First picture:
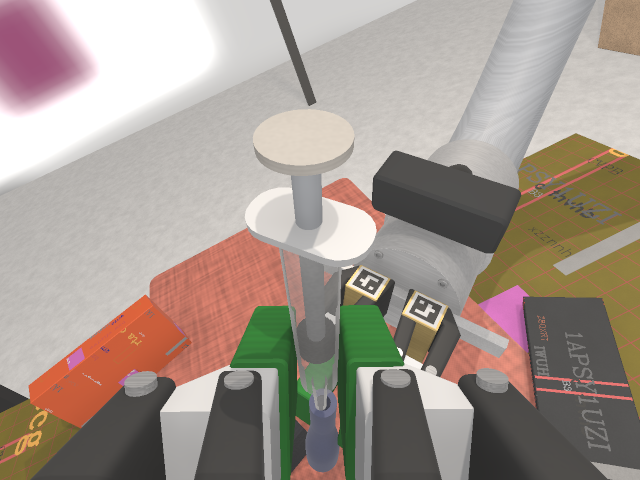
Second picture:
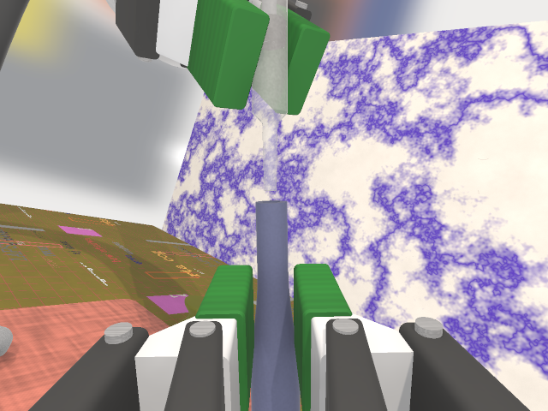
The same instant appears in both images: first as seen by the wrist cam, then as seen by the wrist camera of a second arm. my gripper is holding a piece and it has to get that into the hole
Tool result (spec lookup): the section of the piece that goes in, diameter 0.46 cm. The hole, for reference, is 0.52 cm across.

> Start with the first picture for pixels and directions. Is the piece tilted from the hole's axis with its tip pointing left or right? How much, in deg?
1° right
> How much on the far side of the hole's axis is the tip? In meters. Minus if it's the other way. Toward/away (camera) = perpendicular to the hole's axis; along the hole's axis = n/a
-0.0017
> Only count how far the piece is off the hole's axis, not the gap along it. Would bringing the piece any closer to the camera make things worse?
Yes
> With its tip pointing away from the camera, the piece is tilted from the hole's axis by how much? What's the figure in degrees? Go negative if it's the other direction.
0
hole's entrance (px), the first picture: (323,402)
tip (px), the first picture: (320,404)
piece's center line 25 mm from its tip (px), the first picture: (318,374)
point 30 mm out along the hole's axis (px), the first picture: (323,365)
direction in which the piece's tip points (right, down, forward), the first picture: [0.02, 0.67, 0.74]
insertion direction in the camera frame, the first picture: [0.00, 0.67, 0.74]
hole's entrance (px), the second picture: (271,201)
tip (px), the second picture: (270,190)
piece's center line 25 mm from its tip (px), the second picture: (269,106)
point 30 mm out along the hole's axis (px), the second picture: (269,98)
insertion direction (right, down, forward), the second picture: [0.02, 0.99, 0.10]
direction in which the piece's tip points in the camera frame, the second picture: [0.00, 1.00, 0.09]
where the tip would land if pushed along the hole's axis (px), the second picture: (270,201)
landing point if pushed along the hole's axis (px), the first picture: (320,407)
